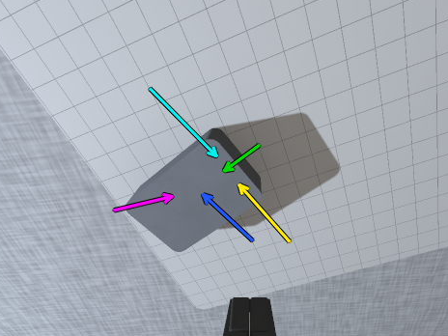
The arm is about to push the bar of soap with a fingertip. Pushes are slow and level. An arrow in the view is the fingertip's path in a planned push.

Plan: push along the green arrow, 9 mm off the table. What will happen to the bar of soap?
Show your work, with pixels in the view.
The push goes from [258, 145] to [224, 170].
In the view, it goes mostly left.
The center of mass is at [196, 193].
The push's line passes through the center of mass.
Pushing left, through the center of mass, slides it with almost no turn.
Answer: It slides along with almost no turn.
